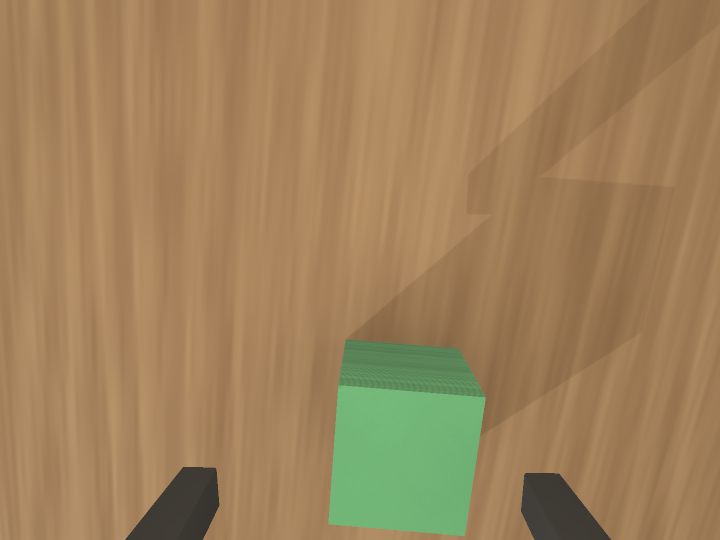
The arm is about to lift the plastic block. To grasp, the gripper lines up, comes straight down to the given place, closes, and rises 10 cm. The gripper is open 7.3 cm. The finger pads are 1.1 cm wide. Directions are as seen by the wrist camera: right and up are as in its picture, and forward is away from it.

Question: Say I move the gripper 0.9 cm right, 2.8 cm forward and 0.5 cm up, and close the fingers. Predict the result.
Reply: It's held firmly, and lifts cleanly.
